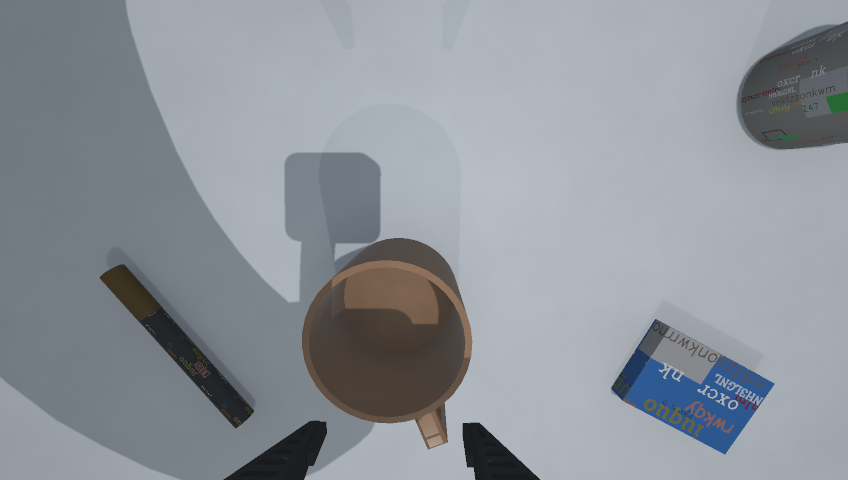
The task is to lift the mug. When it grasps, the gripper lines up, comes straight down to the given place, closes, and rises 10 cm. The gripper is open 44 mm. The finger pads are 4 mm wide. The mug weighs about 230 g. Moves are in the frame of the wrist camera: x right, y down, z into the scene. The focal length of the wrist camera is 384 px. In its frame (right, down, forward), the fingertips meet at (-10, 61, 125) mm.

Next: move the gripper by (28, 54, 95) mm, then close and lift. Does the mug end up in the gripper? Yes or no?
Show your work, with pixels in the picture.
Open fingertips: (418, 441) and (495, 442)
Their height above the table: 67 mm
Way in: clear.
The fingers overlap it by 6 mm from their tips.
They meet a corner or a slope.
That's too steep for friction to hold.
Answer: No

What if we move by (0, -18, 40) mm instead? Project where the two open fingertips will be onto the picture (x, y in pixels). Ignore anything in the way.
(350, 339) and (453, 340)

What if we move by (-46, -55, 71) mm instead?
(271, 252) and (357, 253)

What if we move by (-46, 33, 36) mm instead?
(237, 465) and (342, 466)

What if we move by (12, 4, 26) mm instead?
(373, 403) and (485, 405)

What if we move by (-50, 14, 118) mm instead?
(294, 359) and (364, 359)

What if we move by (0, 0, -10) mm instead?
(318, 443) and (465, 445)

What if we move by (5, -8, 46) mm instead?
(363, 358) and (462, 359)
